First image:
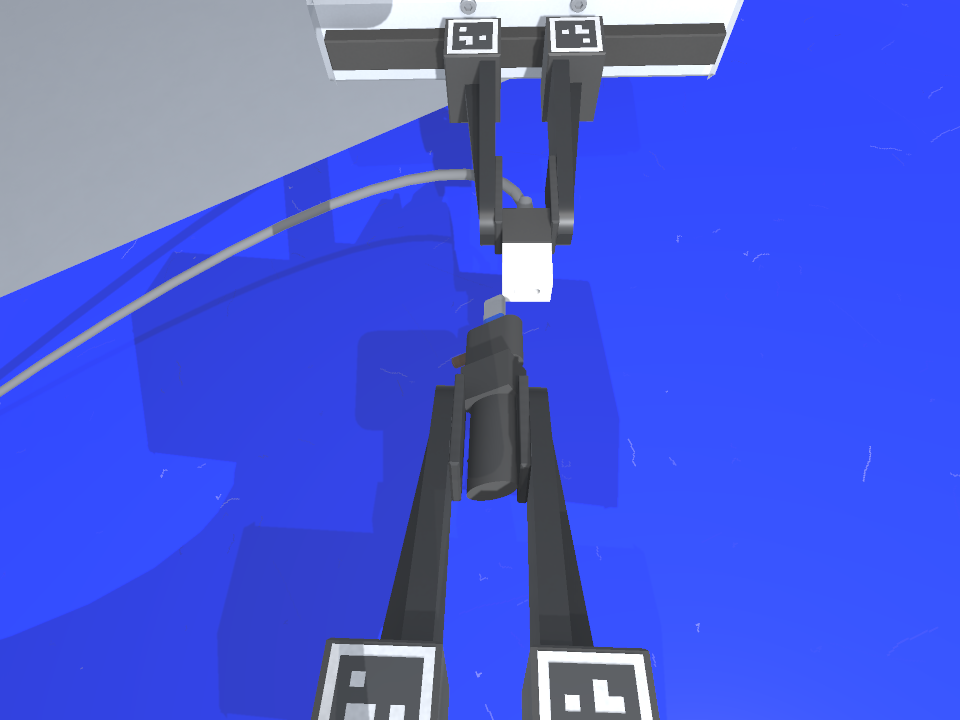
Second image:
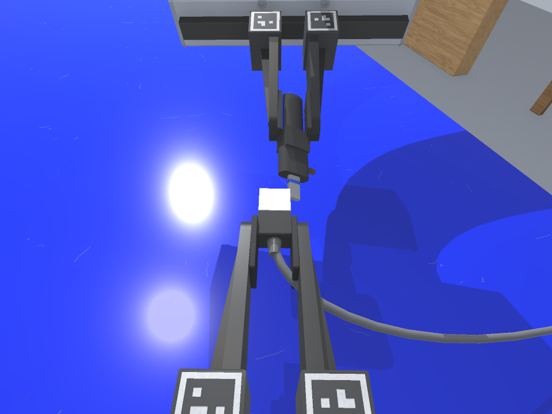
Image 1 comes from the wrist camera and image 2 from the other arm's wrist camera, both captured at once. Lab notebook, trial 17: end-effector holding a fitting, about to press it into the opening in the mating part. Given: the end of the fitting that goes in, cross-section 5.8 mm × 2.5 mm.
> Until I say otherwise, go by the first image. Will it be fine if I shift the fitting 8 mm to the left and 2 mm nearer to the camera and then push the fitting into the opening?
Not yet. That move goes the wrong way. Tilt the fitting's tail end 18° further from the camera, pivoting on its leading end. Roll it 30° clockwise, as seen from its tail end. Move the fitting 8 mm to the right and 2 mm nearer to the camera. Then slide it straight in.
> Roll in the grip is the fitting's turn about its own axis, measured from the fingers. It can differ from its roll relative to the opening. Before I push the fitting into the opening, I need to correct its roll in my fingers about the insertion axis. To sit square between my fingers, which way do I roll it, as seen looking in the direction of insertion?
Clockwise
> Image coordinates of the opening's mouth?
(526,292)
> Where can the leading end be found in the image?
(494,300)
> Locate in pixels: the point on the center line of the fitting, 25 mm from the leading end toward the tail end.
(493,371)
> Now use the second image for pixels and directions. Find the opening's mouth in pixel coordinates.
(274,196)
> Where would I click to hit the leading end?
(293,199)
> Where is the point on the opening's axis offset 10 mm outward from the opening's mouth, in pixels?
(274,180)
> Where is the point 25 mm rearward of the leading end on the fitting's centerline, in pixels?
(293,151)
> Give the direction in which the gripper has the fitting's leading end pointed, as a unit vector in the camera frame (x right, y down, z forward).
[-0.02, 0.91, -0.42]
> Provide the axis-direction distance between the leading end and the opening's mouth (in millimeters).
1
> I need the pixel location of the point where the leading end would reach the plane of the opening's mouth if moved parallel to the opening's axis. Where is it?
(293,200)
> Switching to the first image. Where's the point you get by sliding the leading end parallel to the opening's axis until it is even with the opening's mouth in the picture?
(494,297)
